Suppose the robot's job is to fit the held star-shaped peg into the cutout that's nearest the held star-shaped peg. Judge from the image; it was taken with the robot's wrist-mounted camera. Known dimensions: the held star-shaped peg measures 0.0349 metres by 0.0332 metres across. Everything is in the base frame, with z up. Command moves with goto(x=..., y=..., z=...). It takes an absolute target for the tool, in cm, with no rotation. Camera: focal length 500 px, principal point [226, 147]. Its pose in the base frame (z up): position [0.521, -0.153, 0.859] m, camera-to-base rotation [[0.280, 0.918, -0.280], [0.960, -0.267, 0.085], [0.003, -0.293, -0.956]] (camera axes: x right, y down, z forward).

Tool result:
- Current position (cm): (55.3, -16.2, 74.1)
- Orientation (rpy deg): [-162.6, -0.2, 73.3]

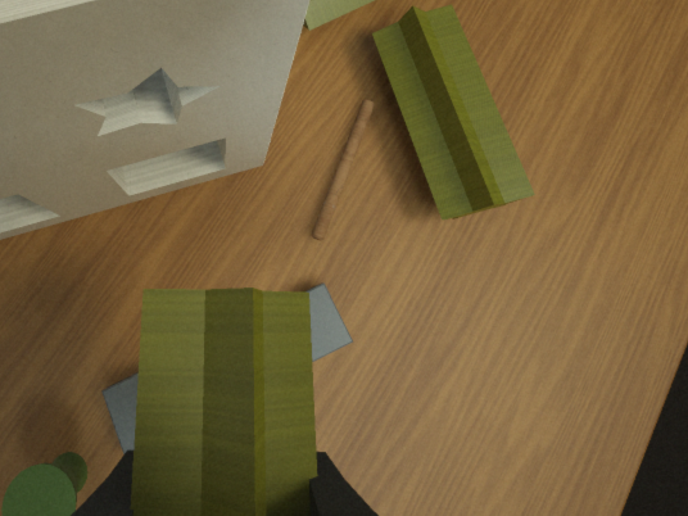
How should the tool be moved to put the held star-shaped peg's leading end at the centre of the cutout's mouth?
goto(x=50.5, y=-16.8, z=73.4)
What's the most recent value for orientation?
[-162.6, -0.2, 73.3]
